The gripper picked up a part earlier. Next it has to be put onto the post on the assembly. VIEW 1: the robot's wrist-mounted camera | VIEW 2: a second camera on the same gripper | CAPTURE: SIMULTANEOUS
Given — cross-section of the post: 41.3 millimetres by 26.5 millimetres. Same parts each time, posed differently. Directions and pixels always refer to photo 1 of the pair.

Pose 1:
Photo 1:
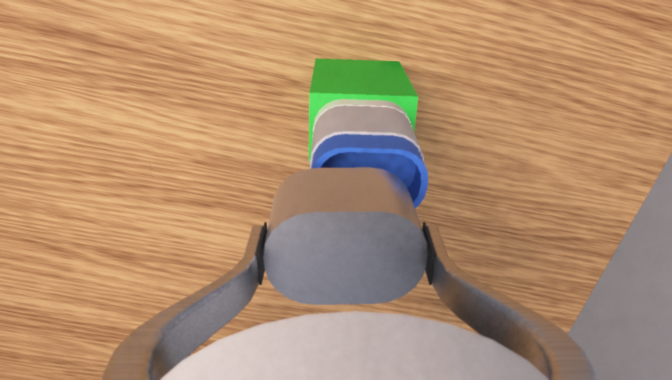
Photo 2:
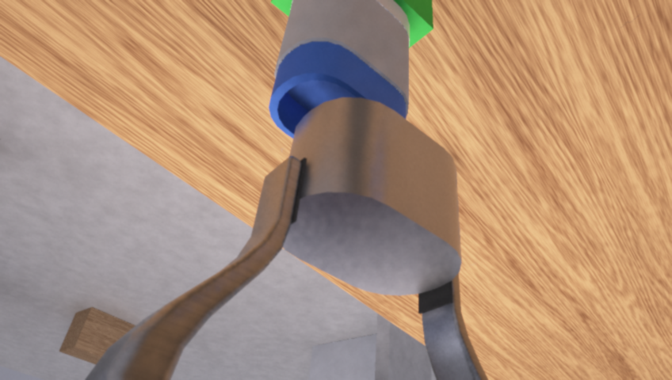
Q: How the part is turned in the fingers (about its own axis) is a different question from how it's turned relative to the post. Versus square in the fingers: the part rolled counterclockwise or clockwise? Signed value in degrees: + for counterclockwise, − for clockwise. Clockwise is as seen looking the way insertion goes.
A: 0
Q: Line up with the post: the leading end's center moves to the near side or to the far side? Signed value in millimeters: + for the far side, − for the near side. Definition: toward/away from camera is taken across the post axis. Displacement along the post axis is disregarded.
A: -4.8
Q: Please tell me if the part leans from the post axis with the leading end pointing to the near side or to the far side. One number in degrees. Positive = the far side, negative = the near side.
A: 0
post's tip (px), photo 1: (369, 183)
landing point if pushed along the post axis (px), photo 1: (341, 197)

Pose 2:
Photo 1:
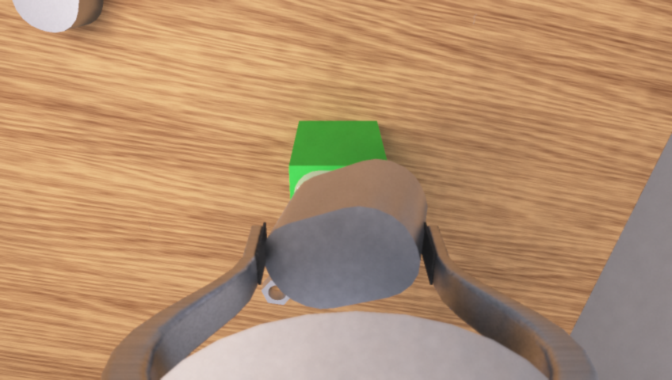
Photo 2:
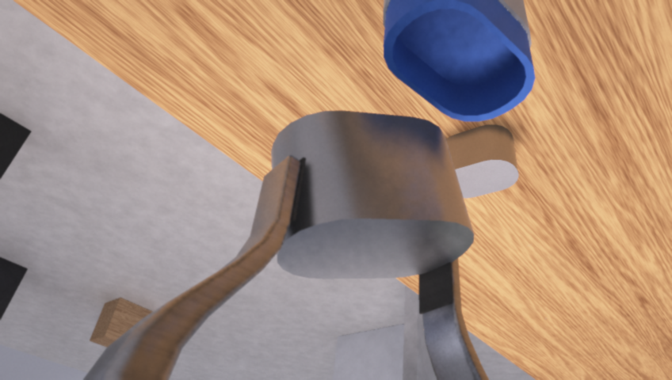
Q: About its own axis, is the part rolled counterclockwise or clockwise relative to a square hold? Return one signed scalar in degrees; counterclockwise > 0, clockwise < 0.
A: +25
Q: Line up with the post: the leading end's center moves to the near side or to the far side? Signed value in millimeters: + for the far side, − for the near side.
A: +28.9
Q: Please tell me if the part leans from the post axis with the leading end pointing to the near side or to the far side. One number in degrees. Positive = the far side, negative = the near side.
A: -4
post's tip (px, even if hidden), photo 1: (339, 258)
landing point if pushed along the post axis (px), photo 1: (355, 190)

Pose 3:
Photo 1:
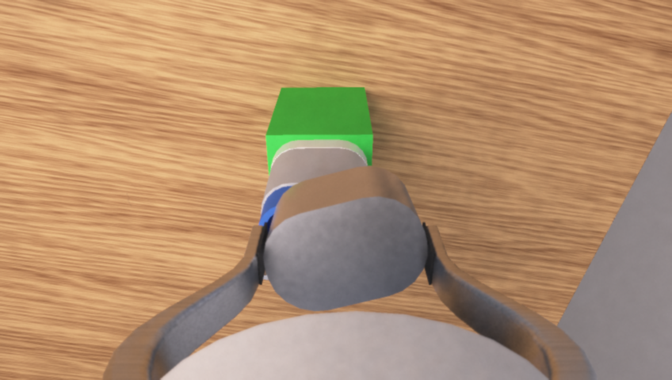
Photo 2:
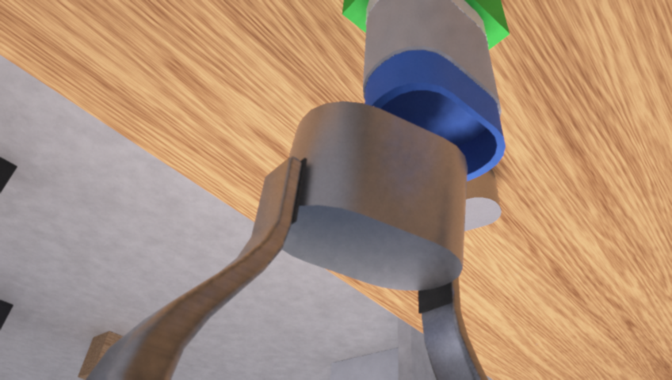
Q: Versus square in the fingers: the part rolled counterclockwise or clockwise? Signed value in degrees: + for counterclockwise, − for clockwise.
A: +15
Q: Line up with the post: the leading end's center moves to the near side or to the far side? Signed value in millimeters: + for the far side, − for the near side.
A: +11.1
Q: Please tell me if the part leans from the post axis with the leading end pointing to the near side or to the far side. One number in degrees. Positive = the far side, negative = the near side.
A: +9
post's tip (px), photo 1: (315, 235)
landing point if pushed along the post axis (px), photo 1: (342, 209)

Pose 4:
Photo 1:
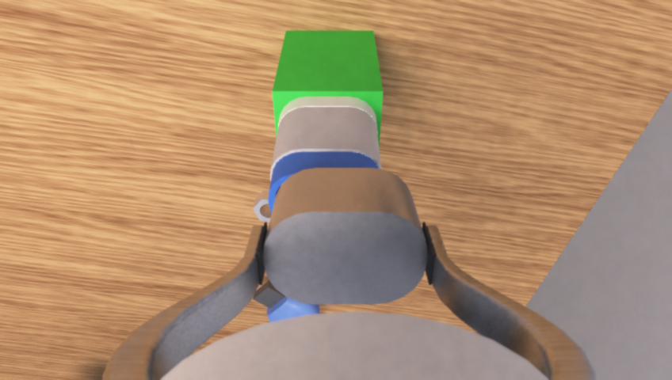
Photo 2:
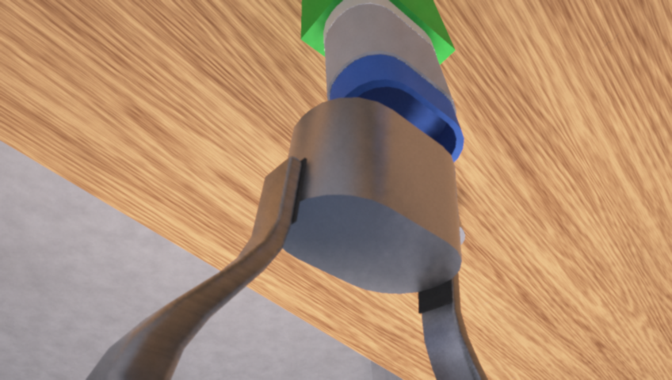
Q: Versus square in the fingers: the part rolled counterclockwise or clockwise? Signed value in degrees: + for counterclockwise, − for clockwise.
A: 0
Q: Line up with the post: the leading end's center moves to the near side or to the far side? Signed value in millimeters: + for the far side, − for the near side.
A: +4.9
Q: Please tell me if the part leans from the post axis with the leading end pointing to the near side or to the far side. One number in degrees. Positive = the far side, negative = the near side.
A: +12
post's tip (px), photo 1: (325, 202)
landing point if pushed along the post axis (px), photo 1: (343, 192)
